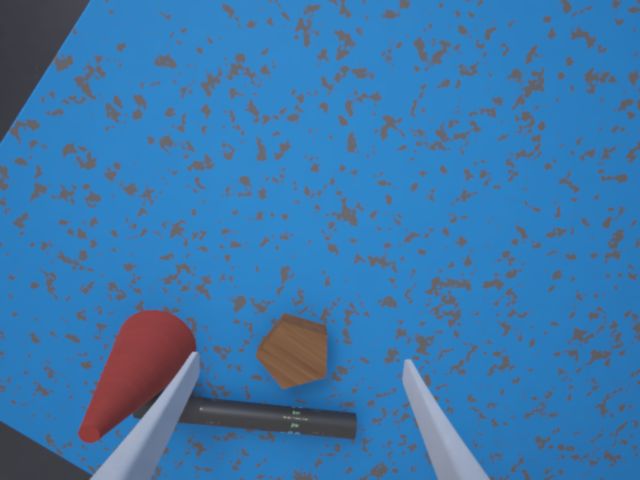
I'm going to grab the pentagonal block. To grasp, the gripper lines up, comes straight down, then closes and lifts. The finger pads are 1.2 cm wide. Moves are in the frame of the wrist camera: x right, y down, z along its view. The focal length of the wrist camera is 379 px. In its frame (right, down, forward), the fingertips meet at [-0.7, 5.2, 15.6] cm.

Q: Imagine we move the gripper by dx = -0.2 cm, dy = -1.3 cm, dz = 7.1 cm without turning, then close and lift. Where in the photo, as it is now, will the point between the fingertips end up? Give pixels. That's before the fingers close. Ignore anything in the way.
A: [304, 305]

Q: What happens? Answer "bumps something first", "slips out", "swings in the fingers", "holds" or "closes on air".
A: closes on air

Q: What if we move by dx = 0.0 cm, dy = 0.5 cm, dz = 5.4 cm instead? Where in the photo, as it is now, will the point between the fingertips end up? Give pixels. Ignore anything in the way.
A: [306, 342]

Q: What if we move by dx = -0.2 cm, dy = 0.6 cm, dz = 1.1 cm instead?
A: [298, 371]
